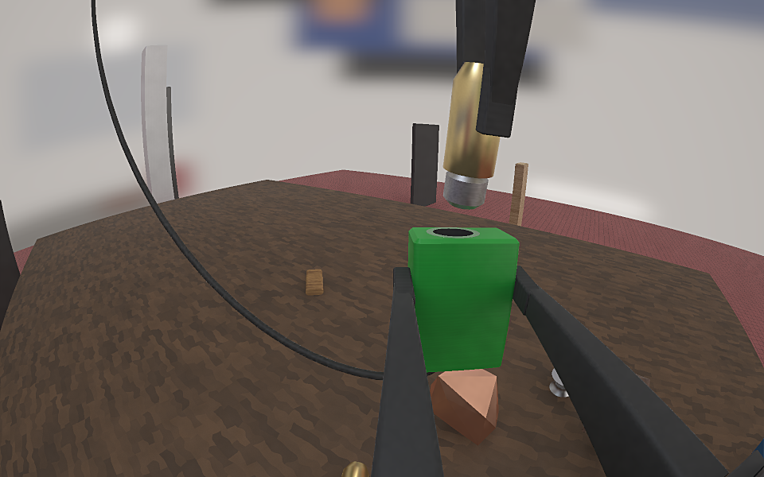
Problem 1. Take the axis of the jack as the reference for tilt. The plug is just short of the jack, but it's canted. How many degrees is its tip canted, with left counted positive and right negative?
+7°
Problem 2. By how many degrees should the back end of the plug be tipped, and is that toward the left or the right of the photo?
7°, toward the left.
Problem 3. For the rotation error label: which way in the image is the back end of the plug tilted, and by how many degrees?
Right, 7°
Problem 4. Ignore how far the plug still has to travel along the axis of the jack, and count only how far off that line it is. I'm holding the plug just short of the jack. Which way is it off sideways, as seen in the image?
Right.
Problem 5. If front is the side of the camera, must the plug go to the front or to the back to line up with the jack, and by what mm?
To the back, 4.6 mm.
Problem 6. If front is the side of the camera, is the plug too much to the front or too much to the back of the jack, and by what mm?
Too much to the front, 4.6 mm.
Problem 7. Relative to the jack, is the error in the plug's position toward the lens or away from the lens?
Toward the lens
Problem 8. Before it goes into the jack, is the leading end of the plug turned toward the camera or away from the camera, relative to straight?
away
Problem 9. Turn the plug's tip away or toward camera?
toward
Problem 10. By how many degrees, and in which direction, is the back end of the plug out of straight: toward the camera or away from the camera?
15°, toward the camera
